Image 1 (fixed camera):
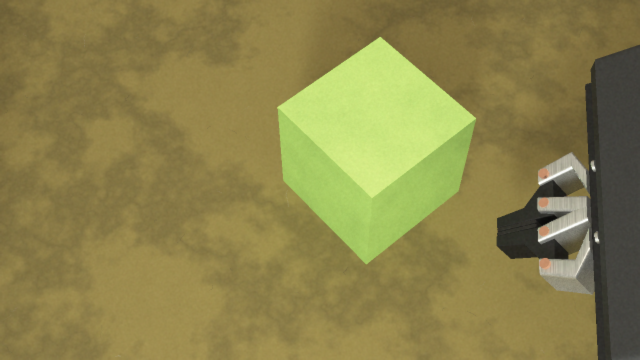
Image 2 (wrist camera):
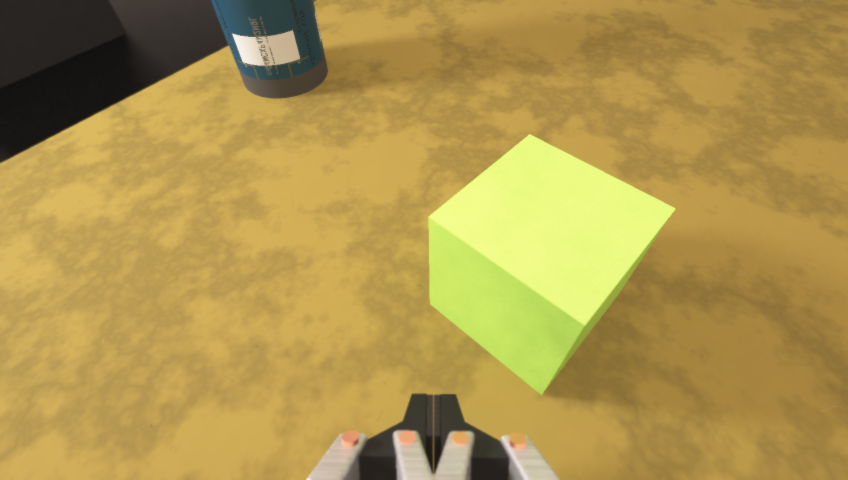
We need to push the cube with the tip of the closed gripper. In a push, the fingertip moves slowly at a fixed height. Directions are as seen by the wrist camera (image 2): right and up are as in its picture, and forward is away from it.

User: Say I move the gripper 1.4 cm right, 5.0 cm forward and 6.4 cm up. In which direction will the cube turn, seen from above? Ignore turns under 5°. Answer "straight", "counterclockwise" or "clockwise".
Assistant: clockwise
